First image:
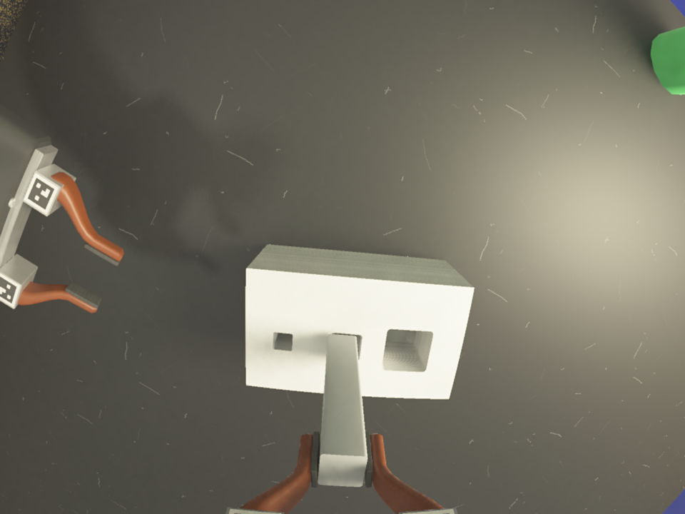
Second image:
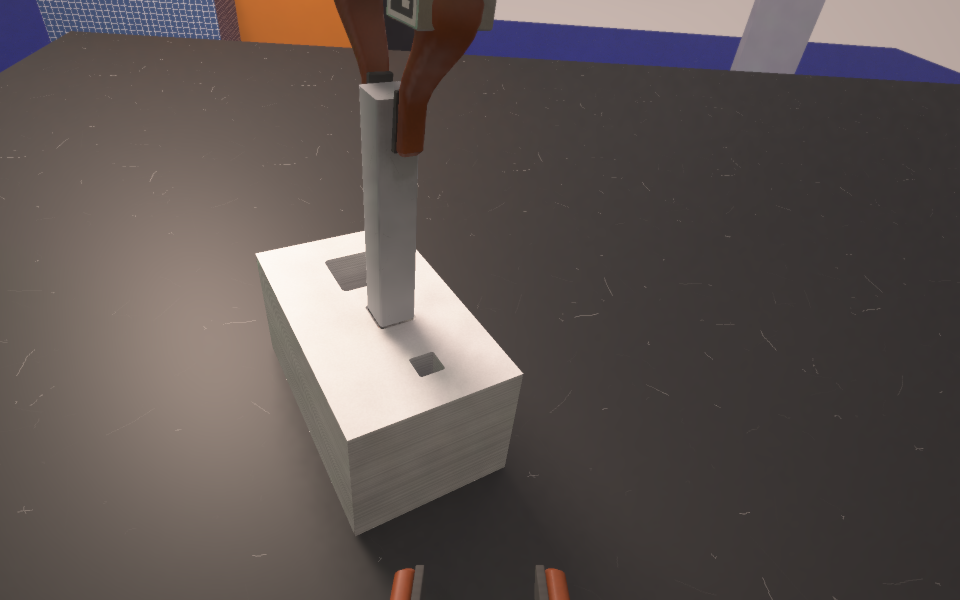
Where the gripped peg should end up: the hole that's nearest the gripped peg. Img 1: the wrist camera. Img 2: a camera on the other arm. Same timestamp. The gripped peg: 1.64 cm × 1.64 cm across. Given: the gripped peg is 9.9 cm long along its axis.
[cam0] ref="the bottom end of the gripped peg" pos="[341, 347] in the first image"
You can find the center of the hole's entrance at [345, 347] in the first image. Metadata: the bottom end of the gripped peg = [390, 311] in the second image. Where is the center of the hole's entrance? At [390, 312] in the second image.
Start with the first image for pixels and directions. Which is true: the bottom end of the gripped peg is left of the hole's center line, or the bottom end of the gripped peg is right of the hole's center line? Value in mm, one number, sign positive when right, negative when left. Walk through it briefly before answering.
Leading end at [341, 347], hole at [345, 347]
Gap along the axis ≈ 2.9 mm
Pushed straight in, it lands at [341, 345]
Its miss has a component of 4.5 px left
Scale that way ≈ 1.7 px/mm
Offset = 4.5 / 1.7 = 2.6 mm
Answer: -2.6

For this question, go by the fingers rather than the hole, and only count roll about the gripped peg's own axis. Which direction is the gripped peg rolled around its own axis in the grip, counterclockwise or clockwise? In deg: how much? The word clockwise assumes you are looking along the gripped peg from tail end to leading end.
Clockwise, 5 deg
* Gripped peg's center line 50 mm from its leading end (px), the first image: [341, 396]
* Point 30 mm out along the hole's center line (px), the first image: [346, 373]
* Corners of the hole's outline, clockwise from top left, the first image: [332, 333], [361, 335], [358, 360], [330, 358]
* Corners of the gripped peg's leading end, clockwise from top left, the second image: [366, 305], [399, 296], [415, 317], [381, 327]
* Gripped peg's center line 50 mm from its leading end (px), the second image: [390, 215]
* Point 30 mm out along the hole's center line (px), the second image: [390, 258]
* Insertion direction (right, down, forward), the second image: [-0.09, 0.78, 0.61]
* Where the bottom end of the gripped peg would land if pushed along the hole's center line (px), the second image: [390, 316]

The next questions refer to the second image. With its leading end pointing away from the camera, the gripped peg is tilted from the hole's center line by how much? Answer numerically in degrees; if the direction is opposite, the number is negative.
0

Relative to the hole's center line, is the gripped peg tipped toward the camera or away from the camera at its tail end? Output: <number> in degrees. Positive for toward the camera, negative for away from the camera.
0
